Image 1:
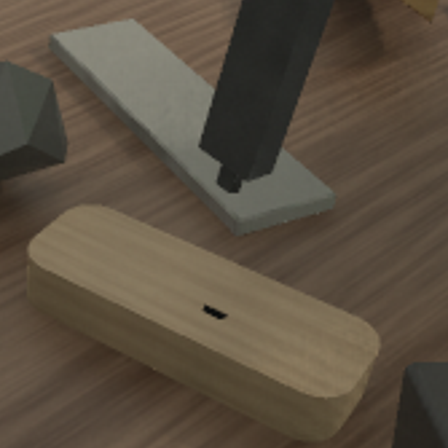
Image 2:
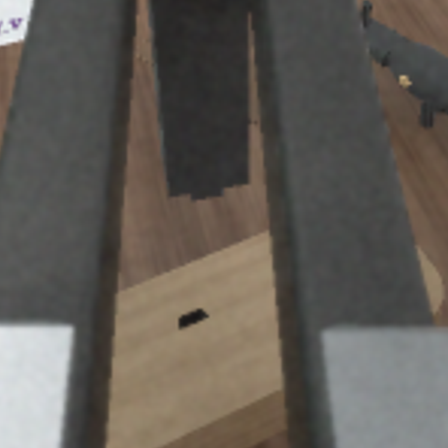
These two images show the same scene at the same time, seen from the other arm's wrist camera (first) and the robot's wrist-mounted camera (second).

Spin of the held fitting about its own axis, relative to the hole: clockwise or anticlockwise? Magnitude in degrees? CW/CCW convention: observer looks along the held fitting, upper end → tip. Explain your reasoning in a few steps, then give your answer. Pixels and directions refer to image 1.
Across its tip, its midline runs from (215, 180) to (235, 194)
Matched to the hole, that would run from (213, 181) to (237, 193)
So it's rolled about 16° clockwise
Answer: clockwise, 16 degrees
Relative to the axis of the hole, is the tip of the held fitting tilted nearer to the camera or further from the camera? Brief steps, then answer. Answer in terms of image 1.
If it were straight, the held fitting would be seen about 56° from end-on
It's seen about 60° from end-on
Its upper end leans 60 - 56 = 4° further from the camera, so its tip points nearer to the camera
Answer: nearer
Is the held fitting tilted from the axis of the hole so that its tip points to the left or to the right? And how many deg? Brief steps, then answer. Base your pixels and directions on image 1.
Tip at (225, 187)
30 mm back along its center line: (281, 17)
If it were straight, that would be at (257, 18)
The difference has a component of 23.7 px to the right
At about 6.82 px/mm, that's 23.7 / 6.82 = 3.5 mm
Its upper end leans asin(3.5 / 30) = 7° that way, so its tip points to the left
Answer: left, 7 degrees
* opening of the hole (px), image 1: (214, 312)
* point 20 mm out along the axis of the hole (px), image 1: (231, 225)
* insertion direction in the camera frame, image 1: [-0.05, 0.72, 0.69]
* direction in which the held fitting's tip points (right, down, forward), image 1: [-0.17, 0.74, 0.66]
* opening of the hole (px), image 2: (192, 317)
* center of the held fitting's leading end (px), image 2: (206, 193)
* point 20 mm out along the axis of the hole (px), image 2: (191, 231)
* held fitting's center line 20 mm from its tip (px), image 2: (201, 104)
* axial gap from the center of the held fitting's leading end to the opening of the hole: 26.8 mm
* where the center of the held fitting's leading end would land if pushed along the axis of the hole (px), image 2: (206, 311)
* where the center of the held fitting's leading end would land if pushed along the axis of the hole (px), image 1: (202, 307)
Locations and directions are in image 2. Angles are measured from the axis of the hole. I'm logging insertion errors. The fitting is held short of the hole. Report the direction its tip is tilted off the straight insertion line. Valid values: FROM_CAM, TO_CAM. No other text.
FROM_CAM
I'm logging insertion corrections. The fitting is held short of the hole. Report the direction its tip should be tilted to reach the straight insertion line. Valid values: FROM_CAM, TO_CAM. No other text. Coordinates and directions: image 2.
TO_CAM
